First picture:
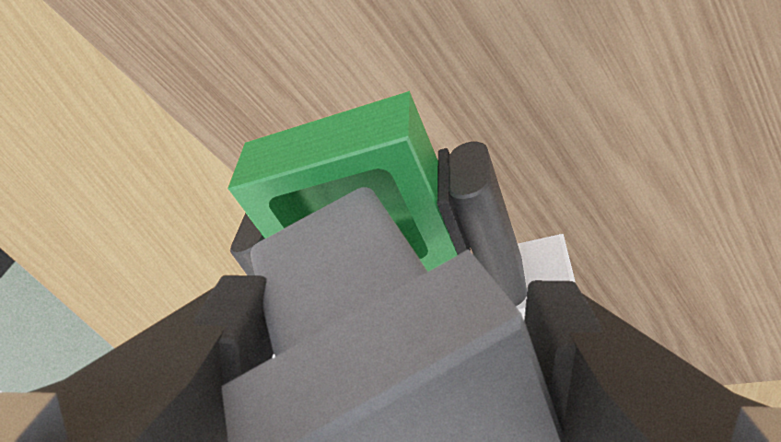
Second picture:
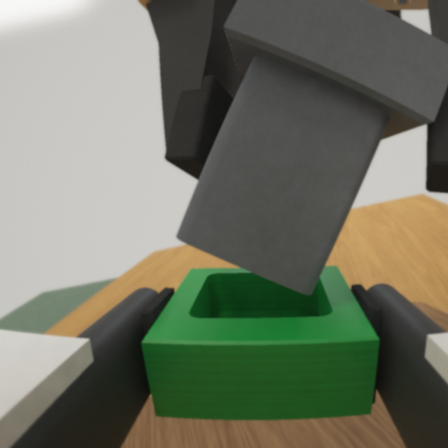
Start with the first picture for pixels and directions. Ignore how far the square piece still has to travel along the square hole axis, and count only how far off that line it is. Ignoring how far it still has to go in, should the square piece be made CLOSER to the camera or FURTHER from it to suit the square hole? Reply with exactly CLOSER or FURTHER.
CLOSER
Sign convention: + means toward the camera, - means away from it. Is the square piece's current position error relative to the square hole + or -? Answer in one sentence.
The error is -.
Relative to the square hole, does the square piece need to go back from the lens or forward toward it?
Forward toward the lens, 2 mm.
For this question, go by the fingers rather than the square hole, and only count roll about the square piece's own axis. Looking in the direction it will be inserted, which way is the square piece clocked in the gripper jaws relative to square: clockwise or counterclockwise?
Counterclockwise
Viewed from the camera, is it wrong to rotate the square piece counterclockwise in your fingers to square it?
Yes
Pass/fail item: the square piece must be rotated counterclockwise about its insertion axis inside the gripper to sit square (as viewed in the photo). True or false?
False
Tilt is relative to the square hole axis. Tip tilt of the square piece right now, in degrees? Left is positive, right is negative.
+19°
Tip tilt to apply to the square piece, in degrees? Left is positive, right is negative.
-19°
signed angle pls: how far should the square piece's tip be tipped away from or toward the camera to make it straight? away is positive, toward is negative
-16°
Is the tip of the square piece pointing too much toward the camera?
No
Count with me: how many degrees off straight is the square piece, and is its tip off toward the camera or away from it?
16 degrees, away from the camera.
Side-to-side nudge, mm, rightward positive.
2 mm
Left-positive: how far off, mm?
2 mm
